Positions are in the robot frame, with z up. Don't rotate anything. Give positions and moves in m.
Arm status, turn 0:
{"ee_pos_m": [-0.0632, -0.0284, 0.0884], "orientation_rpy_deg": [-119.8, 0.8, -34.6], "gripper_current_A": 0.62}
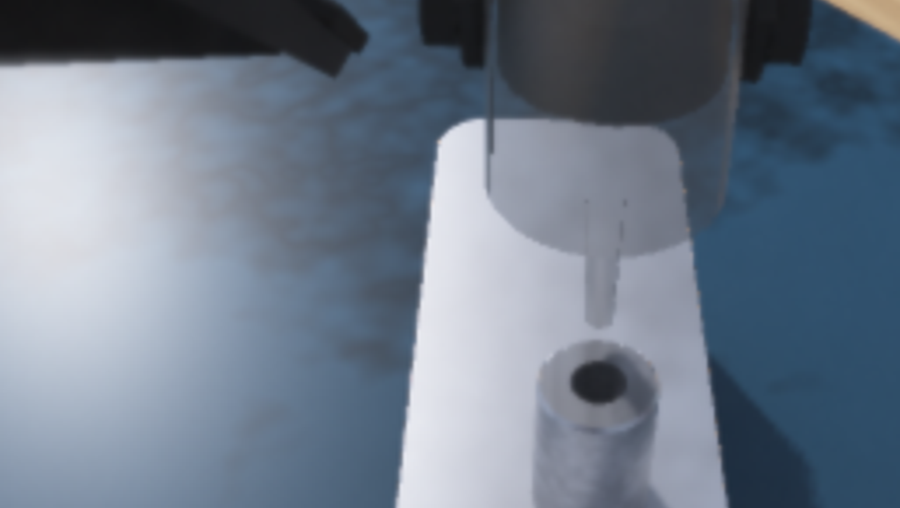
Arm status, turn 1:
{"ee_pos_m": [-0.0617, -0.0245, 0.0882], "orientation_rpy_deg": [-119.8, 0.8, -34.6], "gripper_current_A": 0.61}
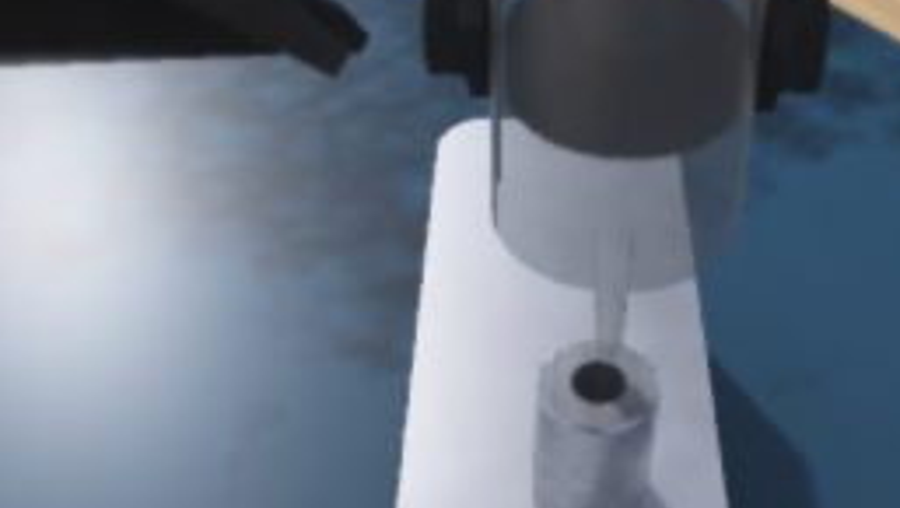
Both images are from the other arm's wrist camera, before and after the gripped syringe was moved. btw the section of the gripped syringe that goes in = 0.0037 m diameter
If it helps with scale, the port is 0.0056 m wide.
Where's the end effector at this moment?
[-0.0617, -0.0245, 0.0882]
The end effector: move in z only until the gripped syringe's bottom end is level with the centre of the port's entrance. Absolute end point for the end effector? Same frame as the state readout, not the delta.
[-0.0617, -0.0245, 0.0859]
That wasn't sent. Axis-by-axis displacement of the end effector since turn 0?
[0.0015, 0.0039, -0.0002]
